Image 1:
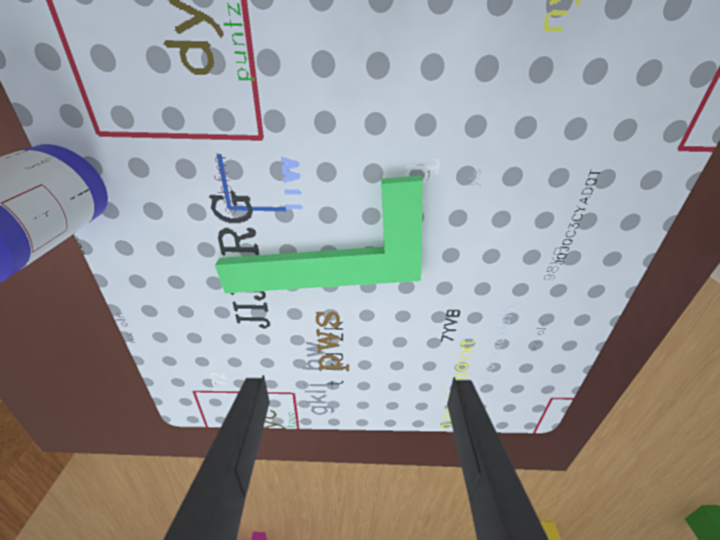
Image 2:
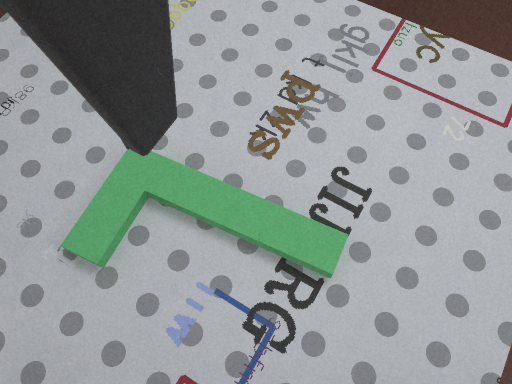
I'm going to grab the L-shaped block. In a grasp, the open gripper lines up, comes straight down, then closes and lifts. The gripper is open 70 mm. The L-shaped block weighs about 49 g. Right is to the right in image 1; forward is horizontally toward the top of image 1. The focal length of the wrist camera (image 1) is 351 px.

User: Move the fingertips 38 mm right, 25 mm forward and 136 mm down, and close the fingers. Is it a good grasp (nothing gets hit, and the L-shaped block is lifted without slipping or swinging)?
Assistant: Yes

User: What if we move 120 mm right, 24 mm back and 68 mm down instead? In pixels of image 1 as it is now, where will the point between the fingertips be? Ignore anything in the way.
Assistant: (566, 319)

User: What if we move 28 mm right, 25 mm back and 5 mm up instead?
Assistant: (425, 440)

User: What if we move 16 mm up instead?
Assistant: (358, 428)

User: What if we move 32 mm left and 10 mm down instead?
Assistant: (279, 368)

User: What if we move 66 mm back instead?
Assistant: (358, 477)

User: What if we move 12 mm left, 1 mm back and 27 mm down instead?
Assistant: (332, 339)

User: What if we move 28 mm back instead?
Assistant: (358, 432)

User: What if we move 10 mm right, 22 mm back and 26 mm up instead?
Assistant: (386, 489)
